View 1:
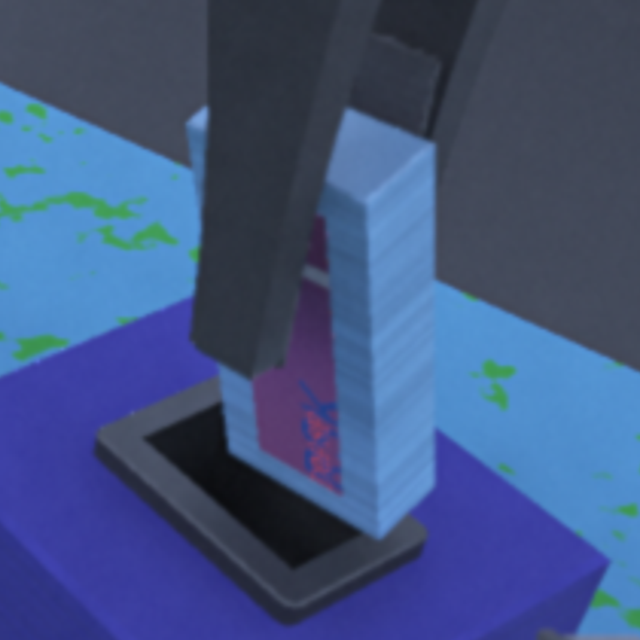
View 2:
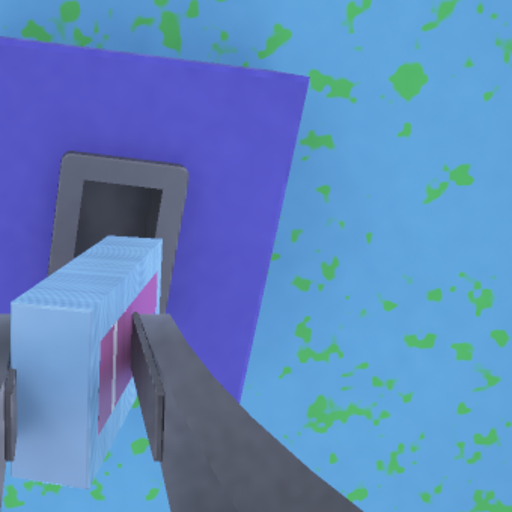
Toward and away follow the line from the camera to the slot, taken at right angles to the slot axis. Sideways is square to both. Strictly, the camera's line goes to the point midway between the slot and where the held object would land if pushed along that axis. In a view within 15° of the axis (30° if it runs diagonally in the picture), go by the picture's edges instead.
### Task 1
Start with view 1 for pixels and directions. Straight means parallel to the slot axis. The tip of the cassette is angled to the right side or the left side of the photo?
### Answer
It is angled to the right side.

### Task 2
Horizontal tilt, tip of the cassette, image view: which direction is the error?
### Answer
Right

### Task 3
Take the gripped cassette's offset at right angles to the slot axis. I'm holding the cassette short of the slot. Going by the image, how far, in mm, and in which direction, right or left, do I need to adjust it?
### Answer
8.7 mm, left

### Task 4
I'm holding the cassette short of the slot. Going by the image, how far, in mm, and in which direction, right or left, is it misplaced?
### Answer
8.7 mm, right

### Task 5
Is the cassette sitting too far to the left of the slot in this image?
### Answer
No

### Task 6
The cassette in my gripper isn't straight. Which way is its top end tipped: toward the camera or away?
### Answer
Toward the camera.

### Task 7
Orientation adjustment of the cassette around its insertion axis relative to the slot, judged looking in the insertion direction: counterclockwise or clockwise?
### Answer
clockwise
